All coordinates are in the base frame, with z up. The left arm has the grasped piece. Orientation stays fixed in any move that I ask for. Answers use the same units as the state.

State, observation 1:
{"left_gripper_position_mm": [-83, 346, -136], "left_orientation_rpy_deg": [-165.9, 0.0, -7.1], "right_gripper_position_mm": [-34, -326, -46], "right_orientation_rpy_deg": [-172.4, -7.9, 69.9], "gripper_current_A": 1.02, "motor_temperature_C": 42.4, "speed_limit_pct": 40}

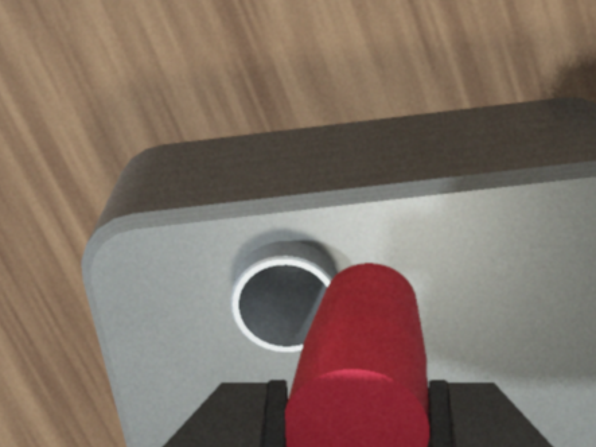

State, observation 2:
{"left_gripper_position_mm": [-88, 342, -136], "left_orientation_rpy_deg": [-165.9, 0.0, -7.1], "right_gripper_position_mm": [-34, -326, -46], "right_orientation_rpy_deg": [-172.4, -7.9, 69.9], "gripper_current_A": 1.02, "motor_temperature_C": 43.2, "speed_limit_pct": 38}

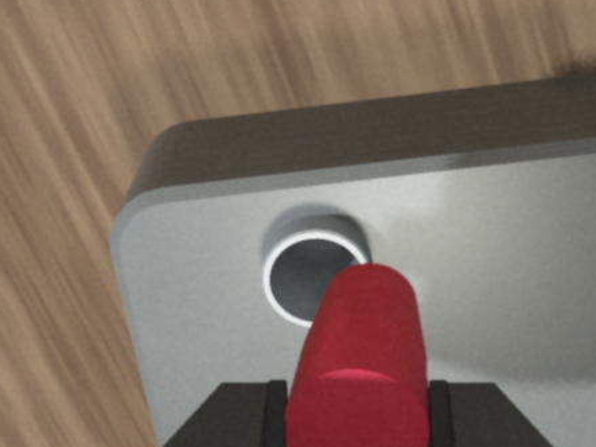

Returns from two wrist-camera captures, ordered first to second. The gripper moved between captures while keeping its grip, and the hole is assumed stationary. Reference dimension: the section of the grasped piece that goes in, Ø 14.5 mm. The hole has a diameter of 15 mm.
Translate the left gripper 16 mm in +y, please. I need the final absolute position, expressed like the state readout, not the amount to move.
[-88, 358, -136]
